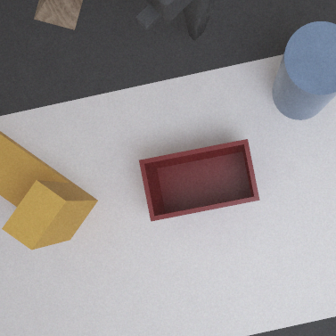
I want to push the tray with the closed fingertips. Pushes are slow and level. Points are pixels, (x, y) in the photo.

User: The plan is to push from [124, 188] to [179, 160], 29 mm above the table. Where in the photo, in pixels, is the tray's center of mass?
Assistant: [202, 181]

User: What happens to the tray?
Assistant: It slides, and turns clockwise by about 20° (seen from above).
